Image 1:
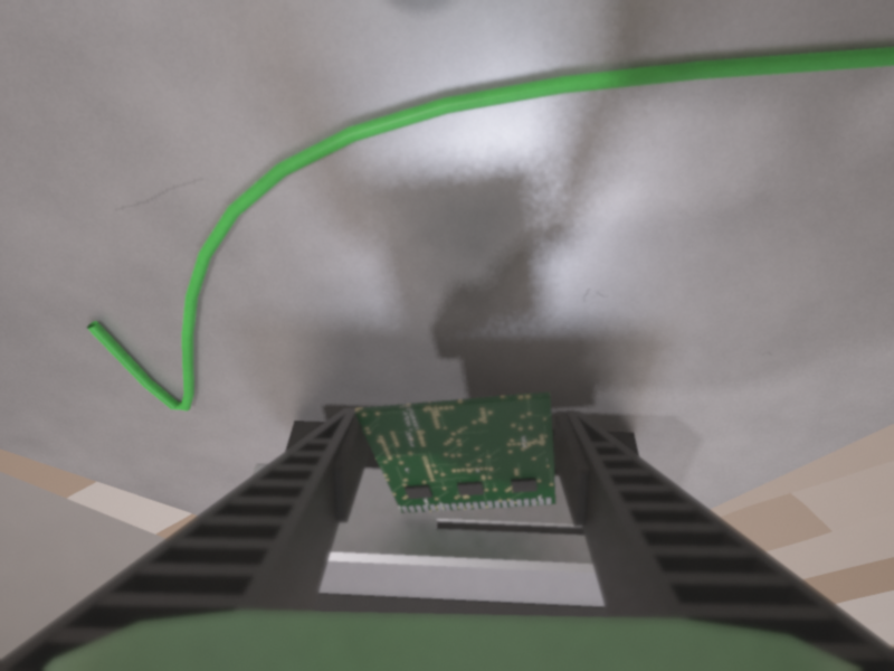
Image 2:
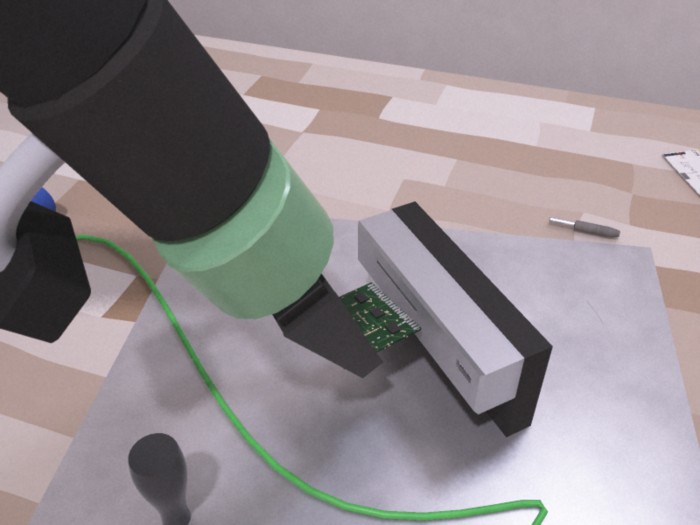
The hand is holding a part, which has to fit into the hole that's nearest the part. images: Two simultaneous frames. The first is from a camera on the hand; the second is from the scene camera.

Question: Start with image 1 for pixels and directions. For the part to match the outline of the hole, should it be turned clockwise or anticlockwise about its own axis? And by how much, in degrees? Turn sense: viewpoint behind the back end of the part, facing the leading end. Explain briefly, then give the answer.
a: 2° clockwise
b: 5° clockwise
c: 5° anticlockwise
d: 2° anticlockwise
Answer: Across its leading end, its midline runs from (402, 510) to (554, 502)
Matched to the hole, that would run from (402, 508) to (555, 504)
So it's rolled about 2° anticlockwise
Answer: a
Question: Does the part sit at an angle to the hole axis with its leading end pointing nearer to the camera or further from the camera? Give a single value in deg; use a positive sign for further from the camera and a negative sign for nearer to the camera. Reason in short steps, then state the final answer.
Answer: Leading end at (477, 506)
30 mm back along its center line: (462, 448)
If it were straight, that would be at (480, 443)
The difference has a component of 6.4 px nearer to the camera
At about 3.41 px/mm, that's 6.4 / 3.41 = 1.9 mm
Its back end leans asin(1.9 / 30) = 4° that way, so its leading end points further from the camera
Answer: 4
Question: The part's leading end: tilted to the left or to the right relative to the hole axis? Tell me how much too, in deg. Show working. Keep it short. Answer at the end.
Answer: Leading end at (477, 506)
30 mm back along its center line: (462, 448)
If it were straight, that would be at (480, 443)
The difference has a component of 17.3 px to the left
At about 4.1 px/mm, that's 17.3 / 4.1 = 4.2 mm
Its back end leans asin(4.2 / 30) = 8° that way, so its leading end points to the right
Answer: Right, 8°
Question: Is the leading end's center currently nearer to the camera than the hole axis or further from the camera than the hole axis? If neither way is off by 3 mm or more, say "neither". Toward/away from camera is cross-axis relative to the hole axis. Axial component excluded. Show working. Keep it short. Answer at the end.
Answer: Image 1: leading end at (477, 506), hole at (515, 527)
Image 2: leading end at (395, 305), hole at (395, 285)
Let g be the gap along the axis, d the offset away from image 1's camera, and s the offset to the right in image 1
s ≈ -11.1 mm
In image 1 it looks 3.5 mm out along the axis: 0.47 g + 0.88 d + 0.06 s = 3.5
In image 2 it looks 3.5 mm out along the axis: 0.93 g + 0.3 d + 0.22 s = 3.5
Solving: g = 5.9 mm, d = 1.6 mm
Answer: neither
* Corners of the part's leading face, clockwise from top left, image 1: (402, 508), (554, 499), (555, 504), (402, 513)
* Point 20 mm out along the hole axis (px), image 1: (520, 489)
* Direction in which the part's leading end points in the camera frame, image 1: [0.16, 0.68, 0.71]
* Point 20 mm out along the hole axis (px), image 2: (362, 297)
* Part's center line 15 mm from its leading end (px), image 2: (373, 315)
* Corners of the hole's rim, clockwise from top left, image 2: (376, 259), (416, 309), (416, 313), (376, 263)
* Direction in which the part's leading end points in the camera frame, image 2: [0.82, -0.35, 0.45]
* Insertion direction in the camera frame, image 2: [0.90, -0.31, 0.32]
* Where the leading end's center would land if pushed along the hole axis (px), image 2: (405, 301)
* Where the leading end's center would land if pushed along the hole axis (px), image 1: (477, 517)
